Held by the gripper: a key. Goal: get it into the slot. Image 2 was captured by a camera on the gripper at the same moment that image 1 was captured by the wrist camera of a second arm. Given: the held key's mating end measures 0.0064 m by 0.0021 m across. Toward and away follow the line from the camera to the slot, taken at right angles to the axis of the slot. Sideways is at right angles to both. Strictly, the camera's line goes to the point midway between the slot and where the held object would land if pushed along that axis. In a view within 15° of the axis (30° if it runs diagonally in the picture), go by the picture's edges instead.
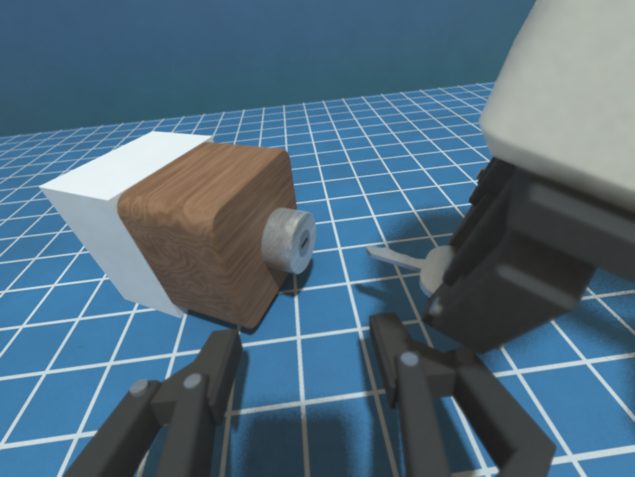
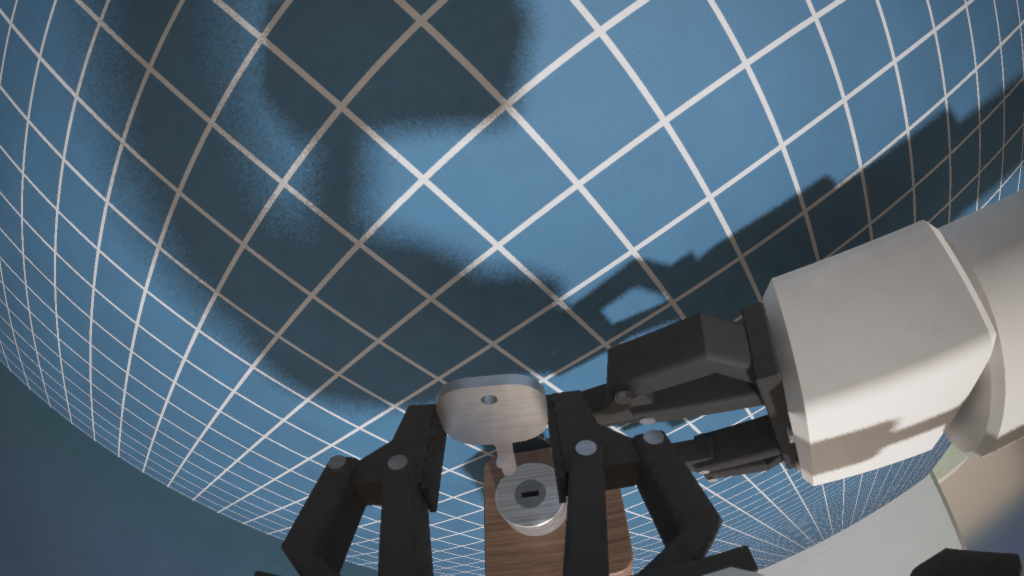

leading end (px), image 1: (367, 248)
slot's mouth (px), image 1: (304, 243)
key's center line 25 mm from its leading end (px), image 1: (429, 267)
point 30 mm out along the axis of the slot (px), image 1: (371, 256)
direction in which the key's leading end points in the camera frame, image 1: [-0.86, -0.27, 0.43]
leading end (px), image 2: (507, 472)
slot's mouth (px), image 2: (530, 493)
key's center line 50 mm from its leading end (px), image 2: (486, 382)
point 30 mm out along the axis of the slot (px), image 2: (511, 462)
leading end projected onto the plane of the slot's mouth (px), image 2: (525, 499)
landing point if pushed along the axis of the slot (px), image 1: (305, 236)
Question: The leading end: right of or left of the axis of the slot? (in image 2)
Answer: left
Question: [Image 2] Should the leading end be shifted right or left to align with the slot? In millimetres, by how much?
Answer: right, 3 mm
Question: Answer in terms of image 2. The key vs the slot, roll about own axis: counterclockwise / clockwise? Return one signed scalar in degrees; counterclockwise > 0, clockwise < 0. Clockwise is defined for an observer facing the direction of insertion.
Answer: 0
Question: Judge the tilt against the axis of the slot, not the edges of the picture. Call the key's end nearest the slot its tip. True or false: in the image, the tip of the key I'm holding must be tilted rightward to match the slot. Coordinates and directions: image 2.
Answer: True
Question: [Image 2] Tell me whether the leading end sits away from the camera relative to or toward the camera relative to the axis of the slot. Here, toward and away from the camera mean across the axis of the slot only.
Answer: toward
